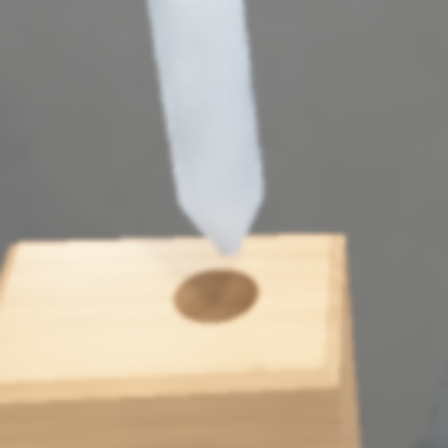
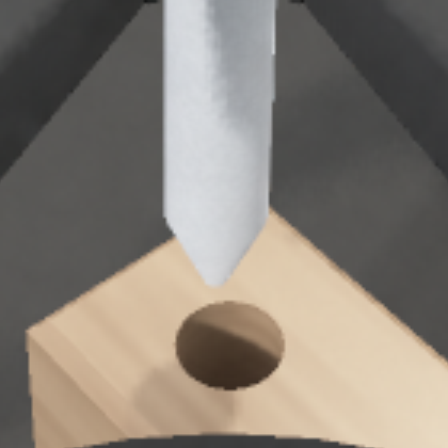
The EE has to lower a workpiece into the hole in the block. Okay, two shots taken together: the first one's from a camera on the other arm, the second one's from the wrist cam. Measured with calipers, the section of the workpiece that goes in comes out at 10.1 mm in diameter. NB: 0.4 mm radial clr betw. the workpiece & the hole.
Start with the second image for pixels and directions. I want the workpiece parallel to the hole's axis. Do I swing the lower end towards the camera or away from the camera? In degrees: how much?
1° away
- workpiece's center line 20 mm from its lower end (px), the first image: [211, 122]
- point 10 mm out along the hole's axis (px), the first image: [207, 235]
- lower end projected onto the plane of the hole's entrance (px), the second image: [215, 329]
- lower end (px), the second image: [215, 276]
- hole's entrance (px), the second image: [229, 344]
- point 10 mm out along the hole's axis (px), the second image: [230, 274]
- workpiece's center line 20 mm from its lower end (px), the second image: [218, 125]
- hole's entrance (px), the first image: [216, 295]
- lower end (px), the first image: [228, 250]

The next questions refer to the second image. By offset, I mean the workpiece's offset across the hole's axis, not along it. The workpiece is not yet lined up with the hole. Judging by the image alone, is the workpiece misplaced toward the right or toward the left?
Toward the left

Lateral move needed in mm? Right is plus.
1.4 mm

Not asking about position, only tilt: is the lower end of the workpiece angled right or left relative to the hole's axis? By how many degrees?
1° left

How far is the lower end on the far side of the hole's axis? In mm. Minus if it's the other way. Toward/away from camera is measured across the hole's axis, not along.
1.9

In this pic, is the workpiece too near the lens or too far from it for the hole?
Too far
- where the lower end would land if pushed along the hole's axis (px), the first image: [234, 295]

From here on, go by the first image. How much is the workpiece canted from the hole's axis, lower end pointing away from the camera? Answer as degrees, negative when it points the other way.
1
